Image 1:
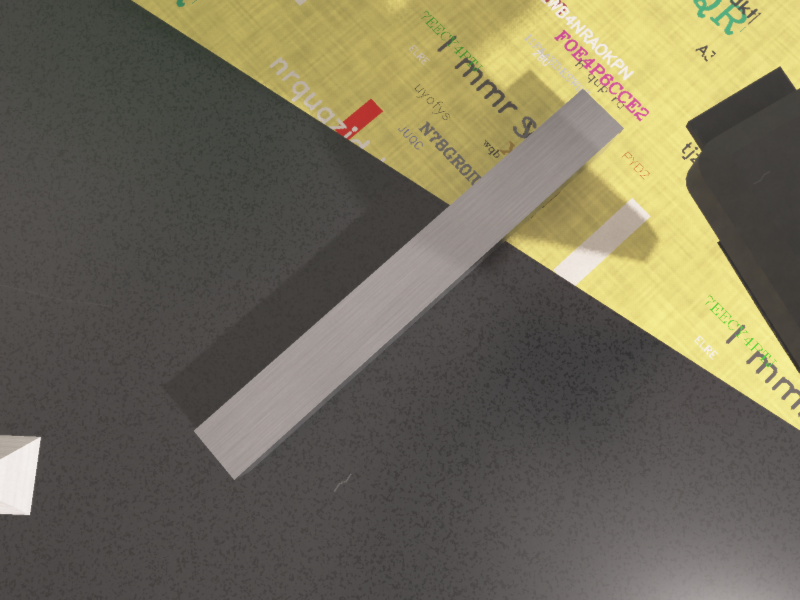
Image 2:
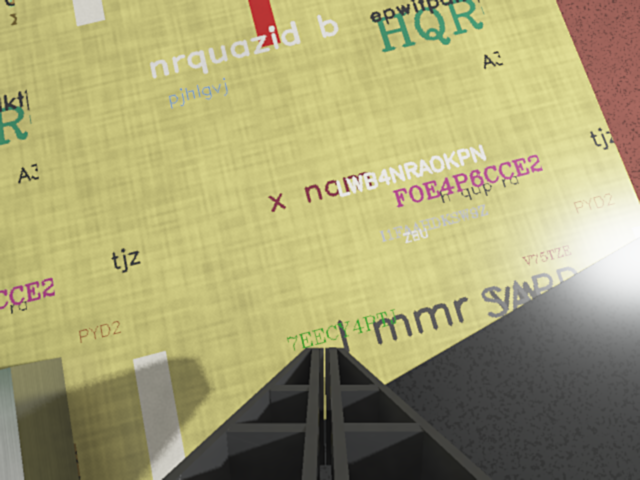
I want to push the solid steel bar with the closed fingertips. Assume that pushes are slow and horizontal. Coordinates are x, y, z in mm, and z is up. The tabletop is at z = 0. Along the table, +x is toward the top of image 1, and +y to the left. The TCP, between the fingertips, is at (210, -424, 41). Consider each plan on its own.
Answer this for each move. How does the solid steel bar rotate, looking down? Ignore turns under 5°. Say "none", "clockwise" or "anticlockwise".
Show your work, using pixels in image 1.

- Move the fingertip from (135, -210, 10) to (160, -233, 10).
Center of mass: (417, 278)
Path: (195, 513) to (258, 446)
The line of the push goes through the center of mass.
That leaves almost no lever to turn it.
Answer: none

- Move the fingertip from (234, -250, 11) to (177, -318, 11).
Center of mass: (417, 278)
Path: (306, 264) to (473, 403)
Looking along the push, its line passes 25 mm right of the center of mass.
Pushing on the right turns it counterclockwise.
Answer: anticlockwise

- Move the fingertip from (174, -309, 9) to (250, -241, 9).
Center of mass: (417, 278)
Path: (451, 410) to (286, 228)
Looking along the push, its line passes 26 mm left of the center of mass.
Pushing on the left turns it clockwise.
Answer: clockwise

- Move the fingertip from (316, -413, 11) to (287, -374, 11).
Center of mass: (417, 278)
Path: (684, 80) to (599, 143)
Looking along the push, its line passes 1 mm right of the center of mass.
That leaves almost no lever to turn it.
Answer: none

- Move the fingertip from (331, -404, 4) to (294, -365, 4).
Center of mass: (417, 278)
Path: (654, 57) to (572, 134)
The line of the push goes through the center of mass.
That leaves almost no lever to turn it.
Answer: none
